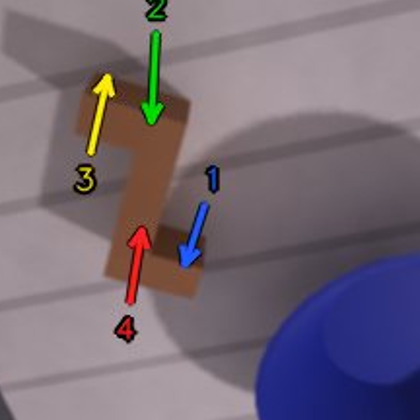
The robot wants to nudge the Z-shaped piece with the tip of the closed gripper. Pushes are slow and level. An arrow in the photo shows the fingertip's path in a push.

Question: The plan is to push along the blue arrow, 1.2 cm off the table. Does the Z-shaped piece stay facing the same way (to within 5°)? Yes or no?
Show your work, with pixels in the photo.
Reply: The push goes from [204, 205] to [185, 264].
In the photo, it goes mostly down.
The center of mass is at [146, 190].
The push's line passes right of the center of mass.
Pushing down, right of the center of mass, turns it clockwise.
Answer: No
